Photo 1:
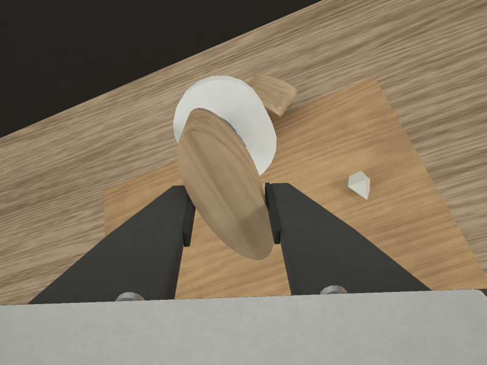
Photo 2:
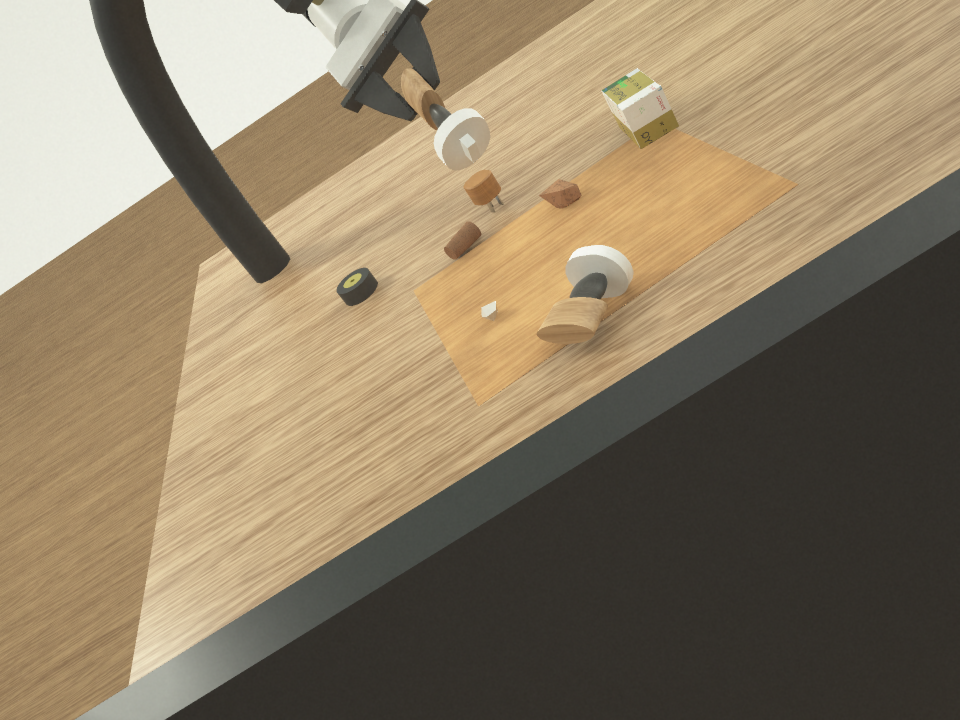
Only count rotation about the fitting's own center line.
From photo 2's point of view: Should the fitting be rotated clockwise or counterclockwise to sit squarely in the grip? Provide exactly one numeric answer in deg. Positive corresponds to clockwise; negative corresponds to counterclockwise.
-27
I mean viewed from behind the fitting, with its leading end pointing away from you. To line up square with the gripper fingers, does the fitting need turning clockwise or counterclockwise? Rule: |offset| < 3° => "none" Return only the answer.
Clockwise
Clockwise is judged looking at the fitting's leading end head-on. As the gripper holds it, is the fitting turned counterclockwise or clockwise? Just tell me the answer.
Clockwise
